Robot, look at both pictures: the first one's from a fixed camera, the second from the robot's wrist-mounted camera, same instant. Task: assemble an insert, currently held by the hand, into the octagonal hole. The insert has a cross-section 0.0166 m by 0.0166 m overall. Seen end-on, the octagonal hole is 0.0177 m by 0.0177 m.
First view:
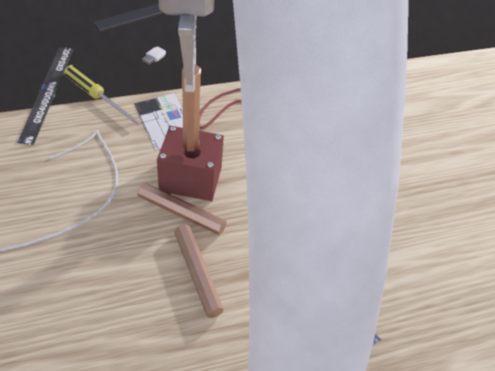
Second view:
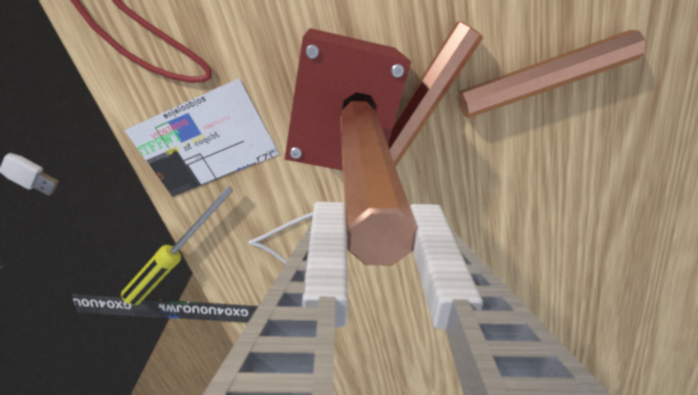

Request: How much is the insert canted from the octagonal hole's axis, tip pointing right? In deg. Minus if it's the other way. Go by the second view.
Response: 0

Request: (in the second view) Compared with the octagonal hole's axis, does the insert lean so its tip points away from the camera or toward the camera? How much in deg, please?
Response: 0°

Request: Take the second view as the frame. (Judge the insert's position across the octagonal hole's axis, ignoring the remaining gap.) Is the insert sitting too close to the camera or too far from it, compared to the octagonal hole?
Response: Too far
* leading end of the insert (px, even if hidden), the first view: (191, 145)
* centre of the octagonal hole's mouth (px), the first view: (192, 152)
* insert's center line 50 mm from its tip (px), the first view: (191, 111)
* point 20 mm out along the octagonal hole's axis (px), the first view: (192, 139)
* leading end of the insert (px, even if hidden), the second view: (358, 118)
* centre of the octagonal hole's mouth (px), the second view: (359, 110)
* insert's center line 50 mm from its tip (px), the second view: (365, 157)
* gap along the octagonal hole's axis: 9.0 mm
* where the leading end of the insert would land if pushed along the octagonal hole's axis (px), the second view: (357, 113)
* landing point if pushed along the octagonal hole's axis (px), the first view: (191, 151)

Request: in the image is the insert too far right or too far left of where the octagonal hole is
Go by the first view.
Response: too far left

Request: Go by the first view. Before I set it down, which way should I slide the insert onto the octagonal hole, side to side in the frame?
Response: Right
